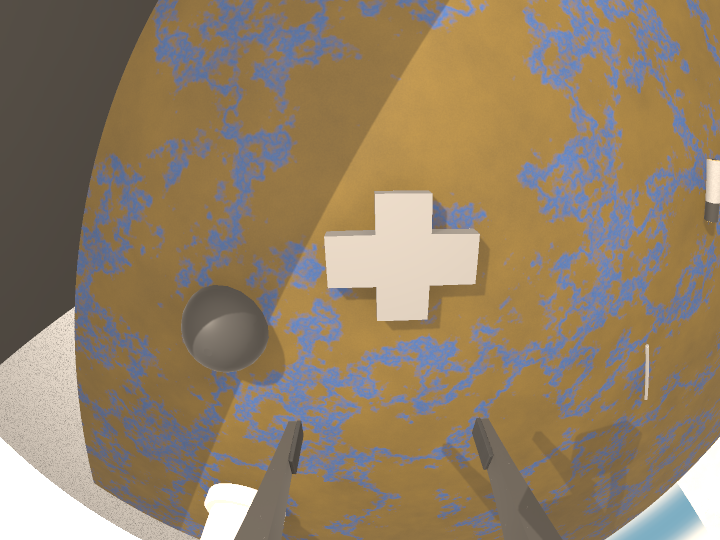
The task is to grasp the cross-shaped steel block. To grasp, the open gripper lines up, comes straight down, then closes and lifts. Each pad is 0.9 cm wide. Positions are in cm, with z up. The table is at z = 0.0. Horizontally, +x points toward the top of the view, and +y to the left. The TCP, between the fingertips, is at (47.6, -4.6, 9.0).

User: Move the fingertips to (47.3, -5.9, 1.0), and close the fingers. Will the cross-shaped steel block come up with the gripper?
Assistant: No

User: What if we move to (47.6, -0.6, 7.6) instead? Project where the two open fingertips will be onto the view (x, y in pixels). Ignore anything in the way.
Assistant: (218, 395) and (370, 405)

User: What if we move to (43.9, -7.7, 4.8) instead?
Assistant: (379, 417) and (494, 411)

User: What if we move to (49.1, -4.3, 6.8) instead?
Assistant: (301, 364) and (462, 364)

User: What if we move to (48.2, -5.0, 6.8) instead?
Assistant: (319, 382) and (473, 380)
